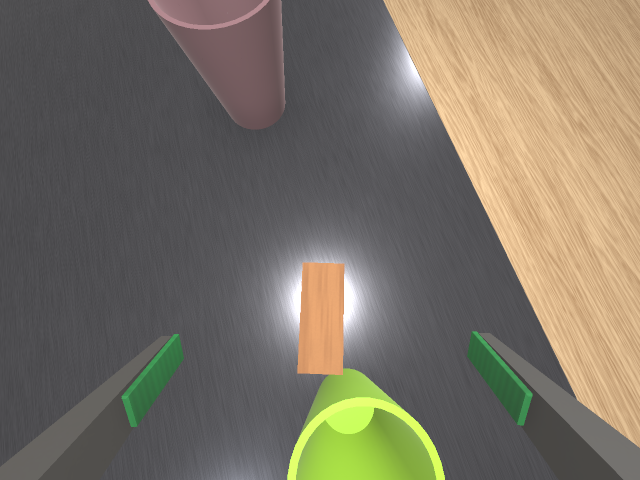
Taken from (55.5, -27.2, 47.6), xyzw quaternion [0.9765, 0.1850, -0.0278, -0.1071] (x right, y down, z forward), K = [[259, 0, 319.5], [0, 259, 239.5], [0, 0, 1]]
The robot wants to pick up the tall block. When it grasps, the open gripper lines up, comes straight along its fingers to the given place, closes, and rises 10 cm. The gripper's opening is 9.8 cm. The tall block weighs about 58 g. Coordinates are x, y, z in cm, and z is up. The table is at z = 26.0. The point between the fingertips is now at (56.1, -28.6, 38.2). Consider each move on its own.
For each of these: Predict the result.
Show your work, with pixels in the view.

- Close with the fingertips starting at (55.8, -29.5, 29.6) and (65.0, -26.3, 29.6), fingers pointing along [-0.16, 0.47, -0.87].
Open fingertips: (315, 332) and (465, 339)
Their height above the table: 3.6 cm
Way in: a finger hits the cup at (304, 435).
Answer: A finger hits the cup on the way in.

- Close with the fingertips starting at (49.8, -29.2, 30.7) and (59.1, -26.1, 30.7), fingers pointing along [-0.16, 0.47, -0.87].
Open fingertips: (230, 294) and (383, 303)
Their height above the table: 4.7 cm
Way in: clear.
The fingers overlap it by 3.2 cm from their tips.
Width at the pads: 2.8 cm
Once gripped, the pads press on it head-on.
Weight: about 58 g
Center of mass: (322, 312)
The pads can hold that.
Answer: It's held firmly, and lifts cleanly.

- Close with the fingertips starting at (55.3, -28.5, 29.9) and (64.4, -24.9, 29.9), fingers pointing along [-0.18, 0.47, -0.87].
Open fingertips: (314, 315) and (464, 315)
Their height above the table: 3.9 cm
Way in: a finger hits the tall block at (311, 368).
Answer: A finger hits the tall block on the way in.
